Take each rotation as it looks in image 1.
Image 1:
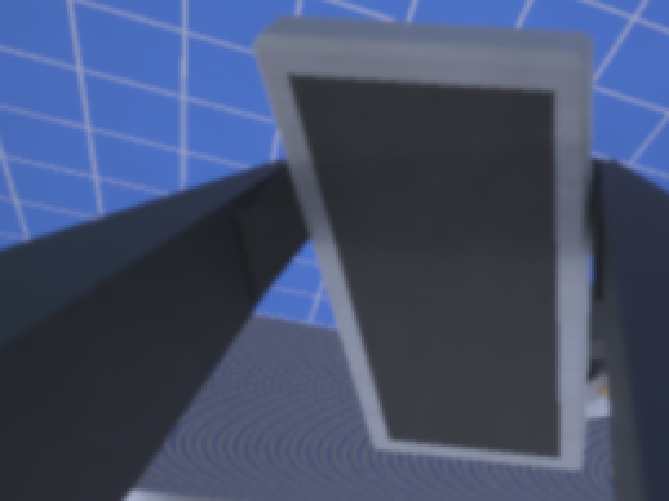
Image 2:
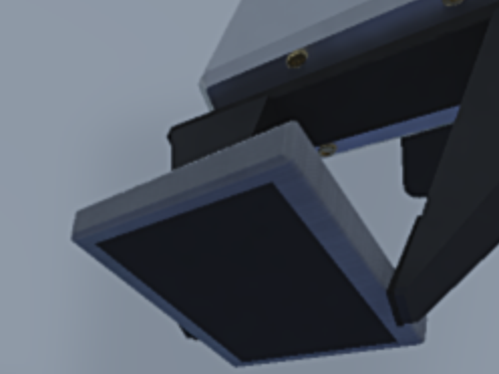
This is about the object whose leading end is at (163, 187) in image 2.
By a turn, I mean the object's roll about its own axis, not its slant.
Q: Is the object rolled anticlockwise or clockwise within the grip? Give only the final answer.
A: Clockwise
